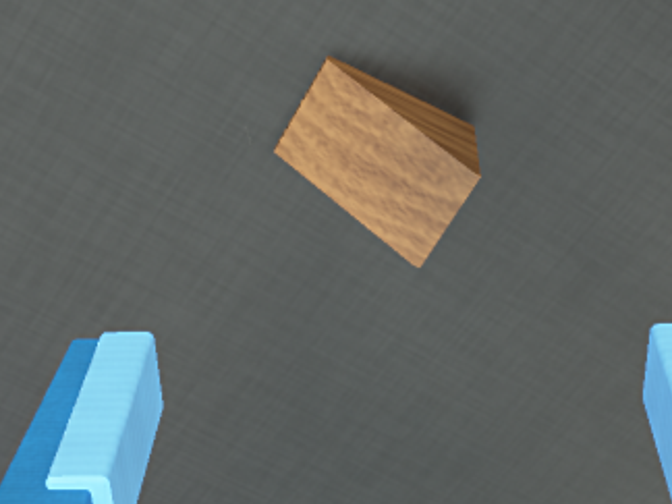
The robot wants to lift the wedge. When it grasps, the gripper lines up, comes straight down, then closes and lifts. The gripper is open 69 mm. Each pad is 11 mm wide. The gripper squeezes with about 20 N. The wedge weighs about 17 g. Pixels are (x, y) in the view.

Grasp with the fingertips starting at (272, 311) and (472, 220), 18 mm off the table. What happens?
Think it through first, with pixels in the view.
Way in: clear.
The fingers overlap it by 11 mm from their tips.
They only catch its edge, so the first finger pushes it aside.
Answer: A finger catches its edge, and pushes it aside.
